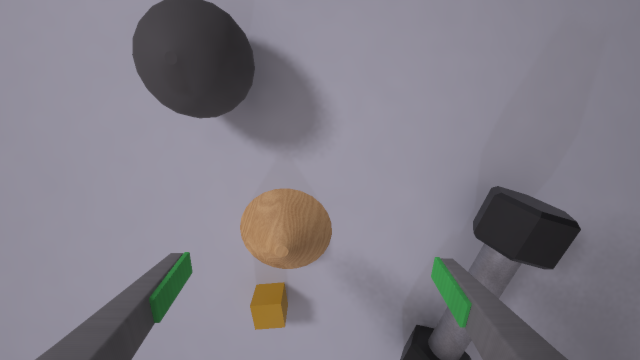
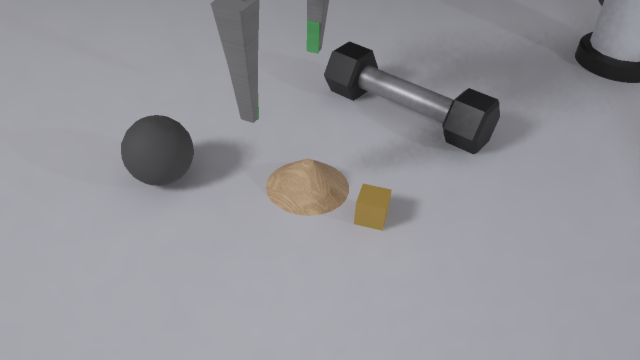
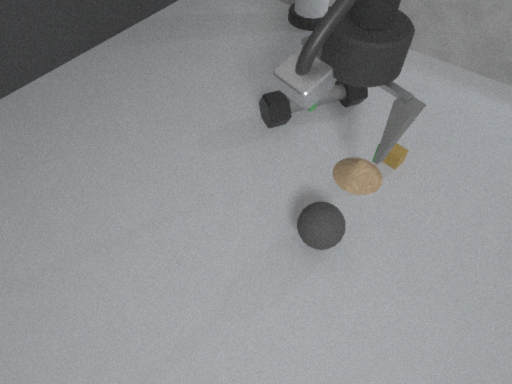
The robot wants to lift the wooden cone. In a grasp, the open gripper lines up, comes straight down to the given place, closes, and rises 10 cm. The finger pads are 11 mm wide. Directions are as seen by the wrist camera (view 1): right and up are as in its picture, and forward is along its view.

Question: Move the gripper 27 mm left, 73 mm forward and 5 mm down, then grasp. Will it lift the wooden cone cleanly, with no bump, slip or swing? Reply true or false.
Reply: false

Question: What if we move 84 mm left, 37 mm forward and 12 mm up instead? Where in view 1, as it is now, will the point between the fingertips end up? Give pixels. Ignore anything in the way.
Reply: (170, 224)

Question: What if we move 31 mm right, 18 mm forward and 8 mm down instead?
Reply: (374, 269)
